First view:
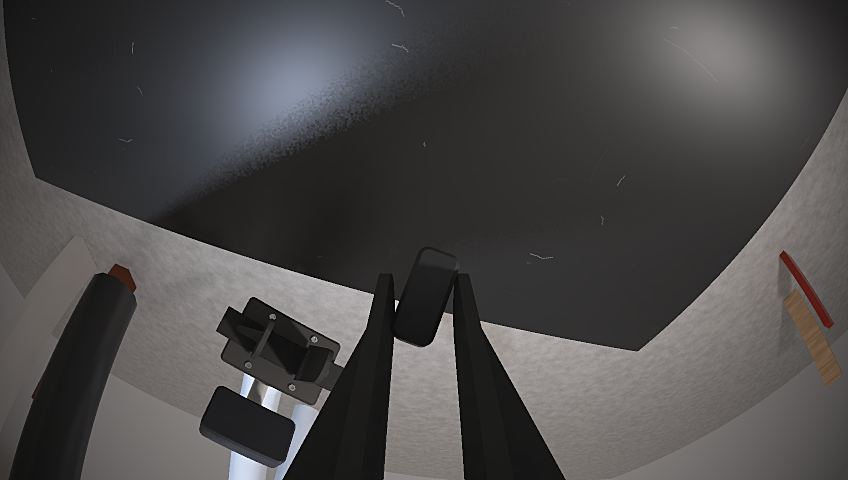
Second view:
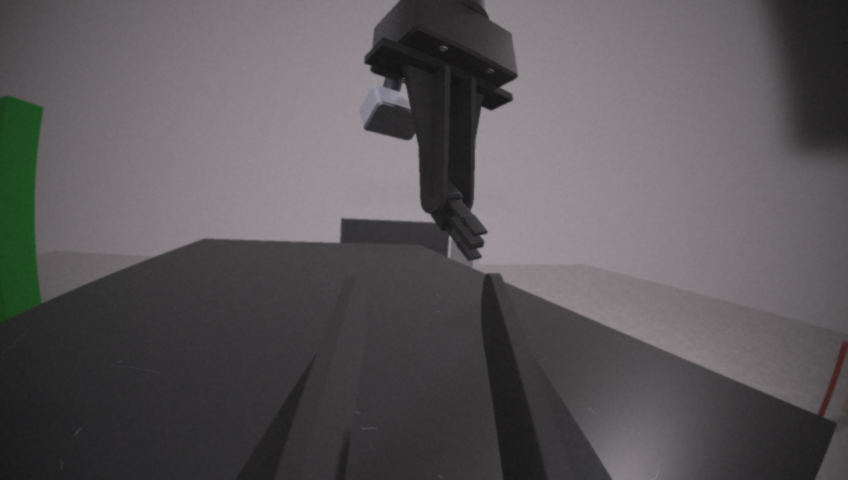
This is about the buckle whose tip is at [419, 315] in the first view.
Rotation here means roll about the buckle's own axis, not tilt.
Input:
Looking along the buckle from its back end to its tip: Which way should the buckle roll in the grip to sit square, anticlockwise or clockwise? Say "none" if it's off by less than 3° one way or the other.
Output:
Anticlockwise
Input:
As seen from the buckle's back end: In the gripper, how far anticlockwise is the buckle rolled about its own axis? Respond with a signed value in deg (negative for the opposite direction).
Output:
-20.2
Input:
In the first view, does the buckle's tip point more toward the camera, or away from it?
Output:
Away
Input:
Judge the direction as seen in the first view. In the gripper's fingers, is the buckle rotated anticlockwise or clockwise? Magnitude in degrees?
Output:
Clockwise, 20.2°
